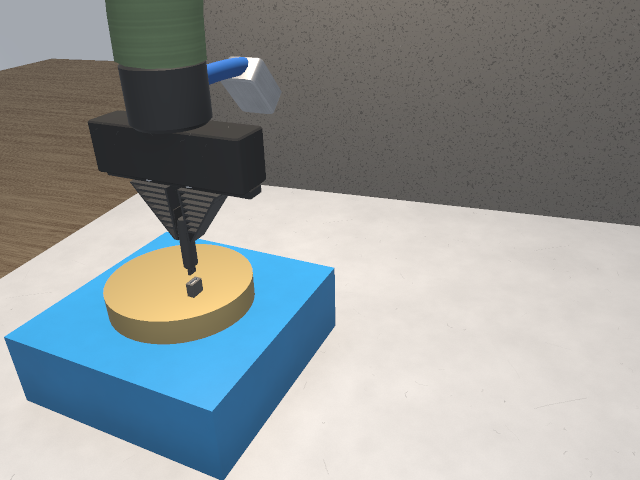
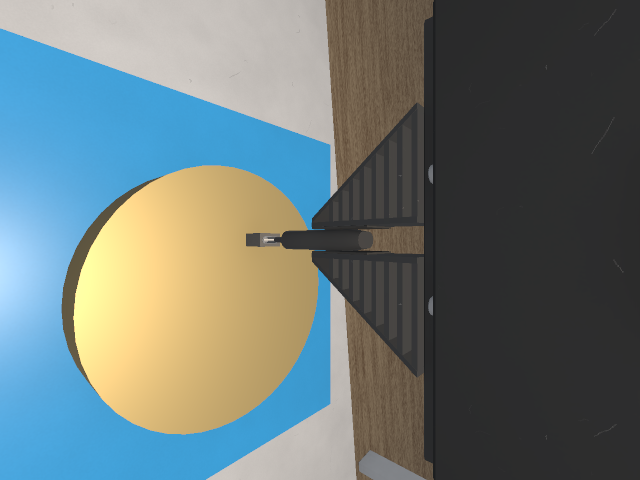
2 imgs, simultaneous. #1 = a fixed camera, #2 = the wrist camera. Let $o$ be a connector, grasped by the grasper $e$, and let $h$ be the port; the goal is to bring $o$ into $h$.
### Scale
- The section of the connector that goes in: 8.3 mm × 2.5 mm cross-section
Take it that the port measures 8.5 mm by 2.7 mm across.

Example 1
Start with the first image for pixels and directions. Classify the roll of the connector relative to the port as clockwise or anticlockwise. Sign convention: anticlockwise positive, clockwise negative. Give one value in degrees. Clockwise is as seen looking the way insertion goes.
0
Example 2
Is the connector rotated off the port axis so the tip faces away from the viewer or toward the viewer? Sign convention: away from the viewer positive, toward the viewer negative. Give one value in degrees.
0
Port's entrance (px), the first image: (193, 281)
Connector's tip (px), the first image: (192, 273)
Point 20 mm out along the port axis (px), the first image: (190, 258)
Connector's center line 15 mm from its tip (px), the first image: (189, 255)
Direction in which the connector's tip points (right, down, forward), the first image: [0.03, 0.89, 0.46]
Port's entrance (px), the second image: (270, 239)
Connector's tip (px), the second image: (280, 239)
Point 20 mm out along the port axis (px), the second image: (300, 239)
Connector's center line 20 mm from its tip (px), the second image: (312, 239)
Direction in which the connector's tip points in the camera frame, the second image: [-0.74, 0.00, 0.67]
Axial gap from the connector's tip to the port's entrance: 7 mm
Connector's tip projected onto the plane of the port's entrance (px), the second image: (270, 239)
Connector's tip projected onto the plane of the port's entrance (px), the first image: (193, 281)
